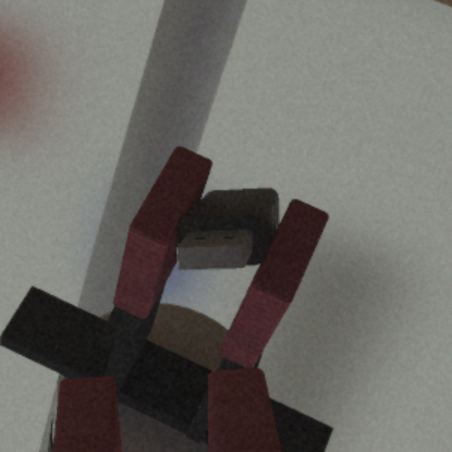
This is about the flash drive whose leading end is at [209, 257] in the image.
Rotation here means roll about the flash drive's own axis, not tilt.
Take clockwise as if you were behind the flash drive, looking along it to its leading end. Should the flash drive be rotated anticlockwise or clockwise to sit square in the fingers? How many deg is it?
27 deg anticlockwise
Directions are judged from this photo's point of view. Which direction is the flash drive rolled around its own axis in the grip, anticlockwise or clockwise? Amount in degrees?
27 deg anticlockwise
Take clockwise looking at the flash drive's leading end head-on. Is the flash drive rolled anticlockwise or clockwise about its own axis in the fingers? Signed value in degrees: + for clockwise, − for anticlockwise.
-27
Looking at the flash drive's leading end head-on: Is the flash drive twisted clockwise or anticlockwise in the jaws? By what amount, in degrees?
27 deg anticlockwise
